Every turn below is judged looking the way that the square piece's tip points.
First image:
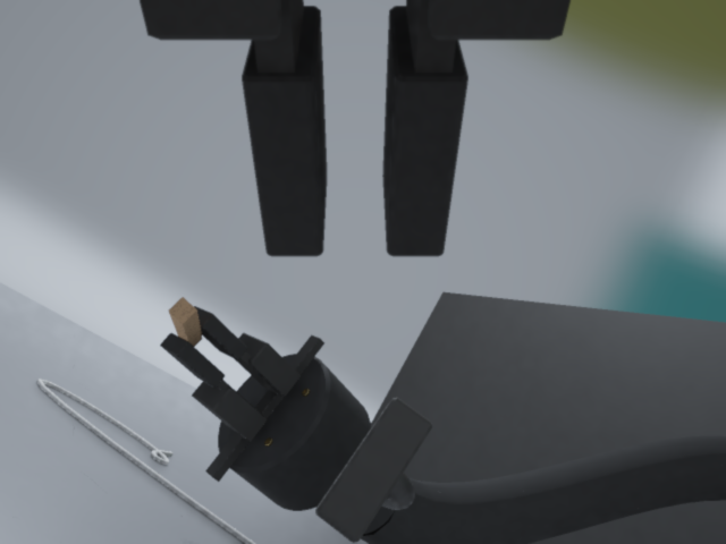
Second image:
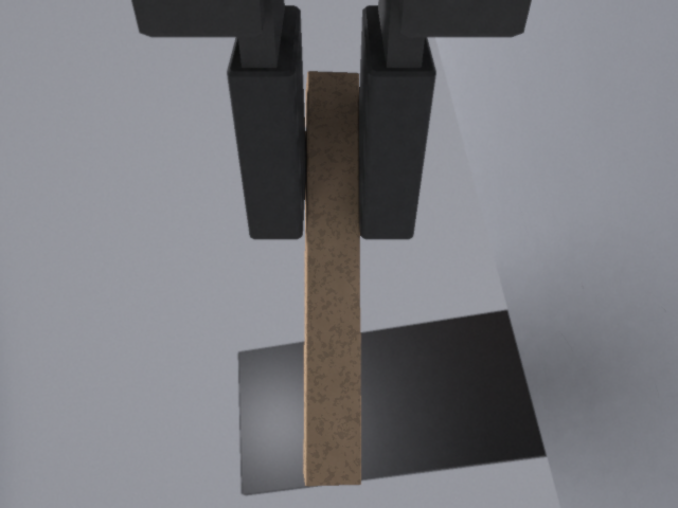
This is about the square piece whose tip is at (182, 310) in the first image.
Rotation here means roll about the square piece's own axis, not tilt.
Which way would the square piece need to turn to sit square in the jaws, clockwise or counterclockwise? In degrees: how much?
4.7° clockwise
